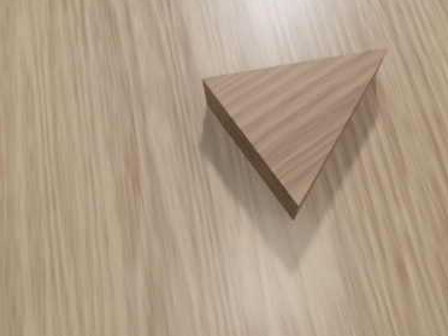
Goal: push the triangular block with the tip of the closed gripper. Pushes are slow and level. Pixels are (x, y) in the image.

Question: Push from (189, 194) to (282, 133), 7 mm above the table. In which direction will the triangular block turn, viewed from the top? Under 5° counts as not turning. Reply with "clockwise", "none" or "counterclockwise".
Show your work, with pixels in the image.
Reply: In the image, it goes mostly right.
The center of mass is at (294, 119). Projected to the push's height, it's at (293, 124).
The push's line passes through the center of mass.
Pushing right, through the center of mass, slides it with almost no turn.
Answer: none
